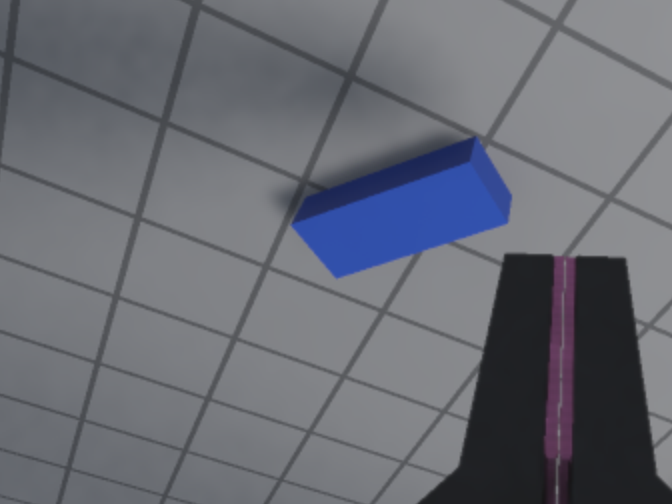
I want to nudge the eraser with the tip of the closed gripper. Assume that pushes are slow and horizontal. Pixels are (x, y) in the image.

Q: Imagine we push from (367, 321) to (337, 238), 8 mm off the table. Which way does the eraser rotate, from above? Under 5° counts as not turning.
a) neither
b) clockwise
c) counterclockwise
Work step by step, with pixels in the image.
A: In the image, it goes mostly up.
The center of mass is at (403, 210).
The push's line passes left of the center of mass.
Pushing up, left of the center of mass, turns it clockwise.
Answer: b
